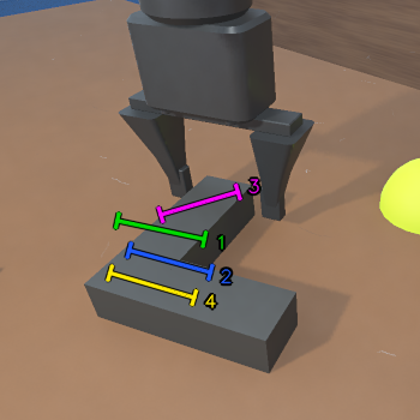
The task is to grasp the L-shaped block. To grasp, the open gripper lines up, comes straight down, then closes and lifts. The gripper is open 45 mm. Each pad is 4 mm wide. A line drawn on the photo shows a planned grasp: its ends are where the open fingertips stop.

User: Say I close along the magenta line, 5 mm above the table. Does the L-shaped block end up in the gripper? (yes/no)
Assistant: no
